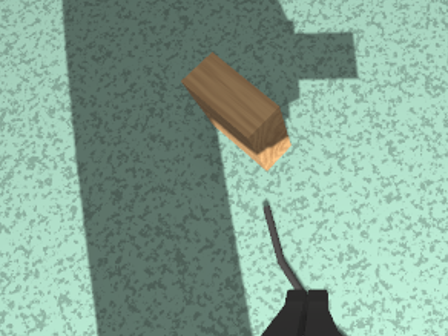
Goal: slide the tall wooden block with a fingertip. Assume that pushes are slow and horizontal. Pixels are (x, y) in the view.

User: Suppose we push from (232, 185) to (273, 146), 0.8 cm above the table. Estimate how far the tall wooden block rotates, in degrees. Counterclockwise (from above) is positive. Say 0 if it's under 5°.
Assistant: 32
